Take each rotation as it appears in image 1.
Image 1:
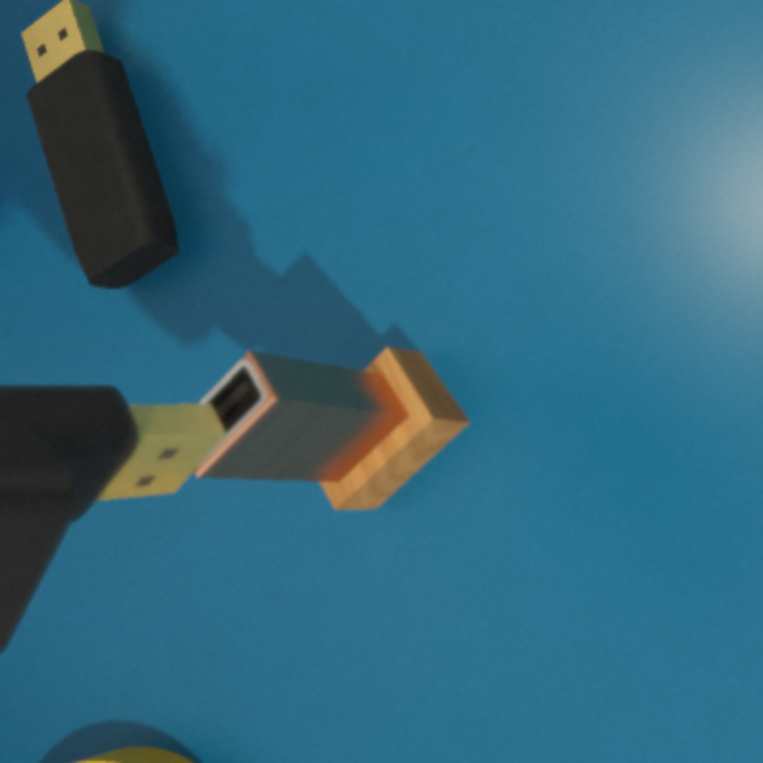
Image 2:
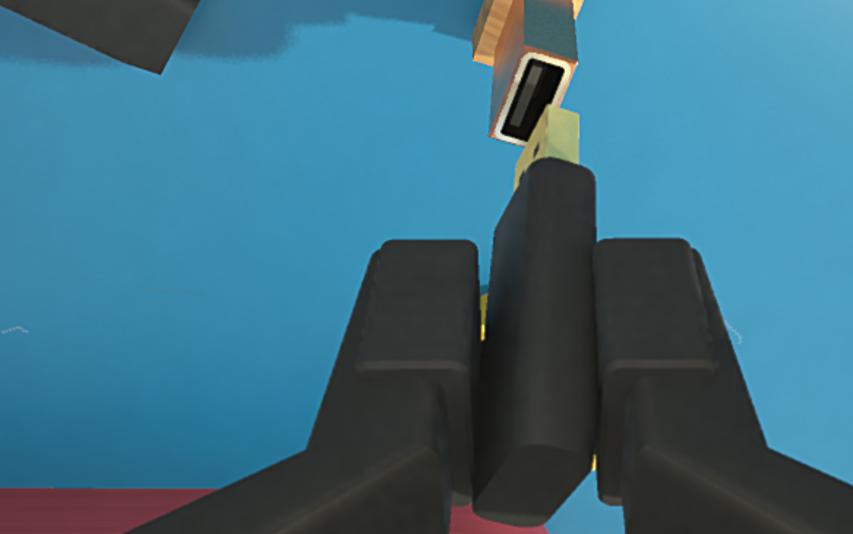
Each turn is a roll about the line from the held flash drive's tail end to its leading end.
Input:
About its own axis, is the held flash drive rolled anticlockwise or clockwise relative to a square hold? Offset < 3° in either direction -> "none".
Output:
Clockwise
